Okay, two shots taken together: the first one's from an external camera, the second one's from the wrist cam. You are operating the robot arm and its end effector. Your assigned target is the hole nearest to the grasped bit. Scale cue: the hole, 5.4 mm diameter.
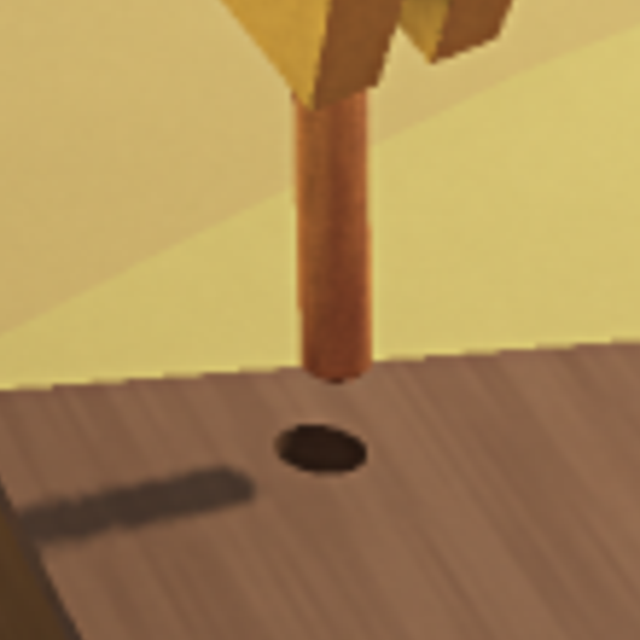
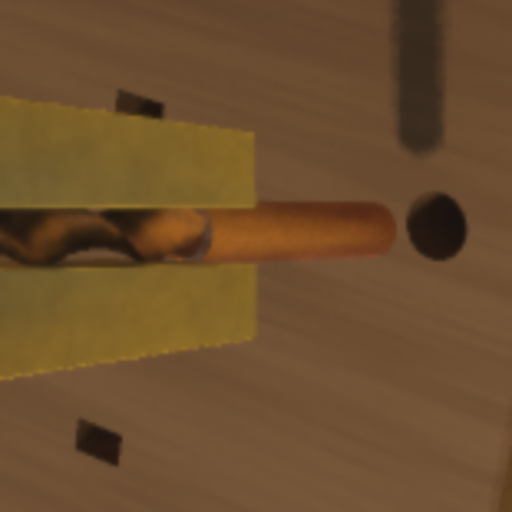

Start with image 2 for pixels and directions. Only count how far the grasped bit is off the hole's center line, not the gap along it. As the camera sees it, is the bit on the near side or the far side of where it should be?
the far side

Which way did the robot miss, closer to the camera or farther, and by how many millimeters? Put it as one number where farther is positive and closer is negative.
+1.2 mm

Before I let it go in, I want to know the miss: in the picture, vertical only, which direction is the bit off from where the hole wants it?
Up

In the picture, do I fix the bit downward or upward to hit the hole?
Fix it downward in the picture.

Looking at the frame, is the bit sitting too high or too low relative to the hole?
Too high

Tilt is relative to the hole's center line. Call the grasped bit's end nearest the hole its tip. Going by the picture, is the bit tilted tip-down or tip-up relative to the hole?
tip-down

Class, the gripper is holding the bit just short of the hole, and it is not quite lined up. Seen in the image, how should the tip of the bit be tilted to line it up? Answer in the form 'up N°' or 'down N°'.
up 8.2°

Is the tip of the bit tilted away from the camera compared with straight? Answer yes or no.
yes

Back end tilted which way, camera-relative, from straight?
Toward the camera.
